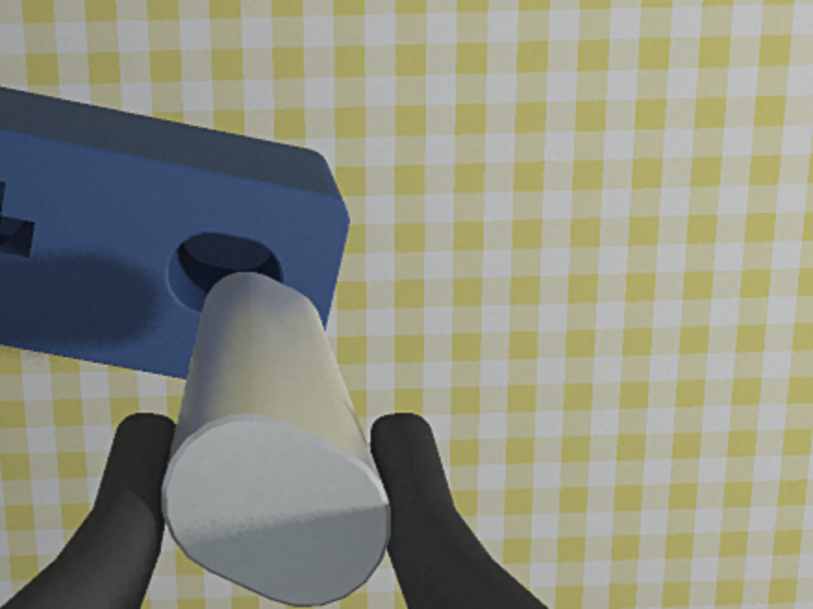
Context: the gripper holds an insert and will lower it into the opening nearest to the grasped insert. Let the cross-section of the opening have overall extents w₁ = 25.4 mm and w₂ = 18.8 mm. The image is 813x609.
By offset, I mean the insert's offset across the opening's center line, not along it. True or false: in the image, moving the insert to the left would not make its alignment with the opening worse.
True
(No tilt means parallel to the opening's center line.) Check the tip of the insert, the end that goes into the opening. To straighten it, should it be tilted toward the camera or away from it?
Toward the camera
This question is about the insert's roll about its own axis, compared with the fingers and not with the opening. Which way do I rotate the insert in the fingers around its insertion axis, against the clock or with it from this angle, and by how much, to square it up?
Against the clock, 26°
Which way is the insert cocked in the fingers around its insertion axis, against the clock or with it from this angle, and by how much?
With the clock, 26°
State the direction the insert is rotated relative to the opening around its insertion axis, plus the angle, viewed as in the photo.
clockwise, 15°
